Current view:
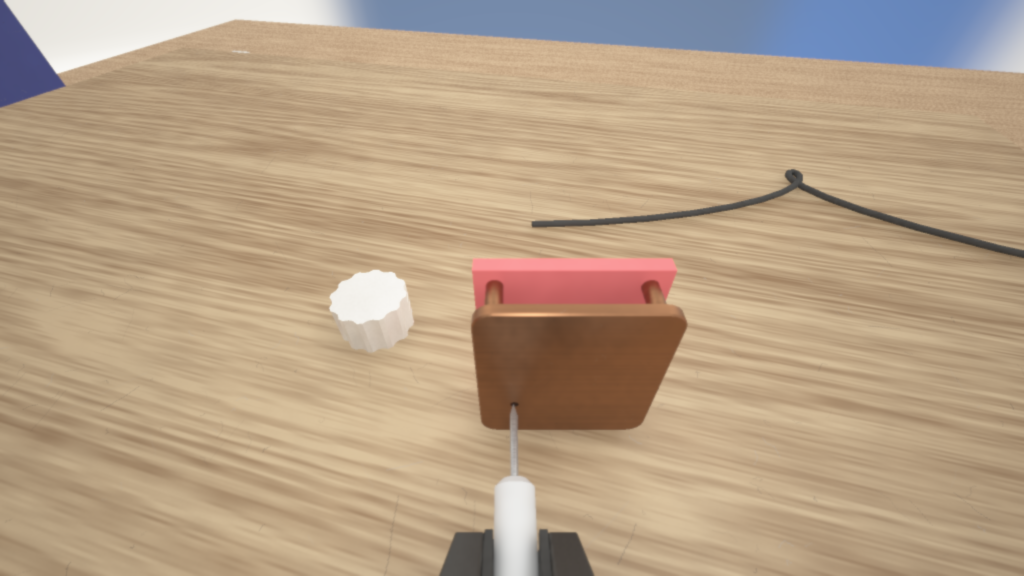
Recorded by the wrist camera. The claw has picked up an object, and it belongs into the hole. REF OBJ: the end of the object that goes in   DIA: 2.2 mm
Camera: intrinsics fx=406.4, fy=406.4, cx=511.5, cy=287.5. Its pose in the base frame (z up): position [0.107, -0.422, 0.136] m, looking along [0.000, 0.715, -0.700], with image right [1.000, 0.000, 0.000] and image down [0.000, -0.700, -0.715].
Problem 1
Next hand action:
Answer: Tilt the object's back end 3° toward the viewer, pivoting on its tip. Then slide it straight in.
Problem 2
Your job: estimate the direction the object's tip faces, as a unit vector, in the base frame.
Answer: [-0.01, 1.00, 0.05]
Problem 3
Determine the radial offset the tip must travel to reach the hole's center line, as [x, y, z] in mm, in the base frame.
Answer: [0.3, 0.0, 0.0]
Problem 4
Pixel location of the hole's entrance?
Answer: x=514, y=404
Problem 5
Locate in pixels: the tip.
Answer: x=513, y=404
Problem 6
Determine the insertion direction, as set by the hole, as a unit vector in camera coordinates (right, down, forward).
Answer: [0.00, -0.70, 0.71]
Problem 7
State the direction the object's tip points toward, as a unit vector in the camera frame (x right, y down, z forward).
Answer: [-0.01, -0.74, 0.68]
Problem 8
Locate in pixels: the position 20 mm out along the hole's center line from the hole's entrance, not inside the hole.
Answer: x=514, y=470
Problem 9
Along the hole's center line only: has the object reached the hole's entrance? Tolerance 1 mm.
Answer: Yes
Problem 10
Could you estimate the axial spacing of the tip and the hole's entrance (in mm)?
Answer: 0
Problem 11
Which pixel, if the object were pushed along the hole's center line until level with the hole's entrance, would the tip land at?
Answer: x=513, y=404
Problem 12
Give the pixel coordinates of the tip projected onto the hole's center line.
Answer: x=514, y=404
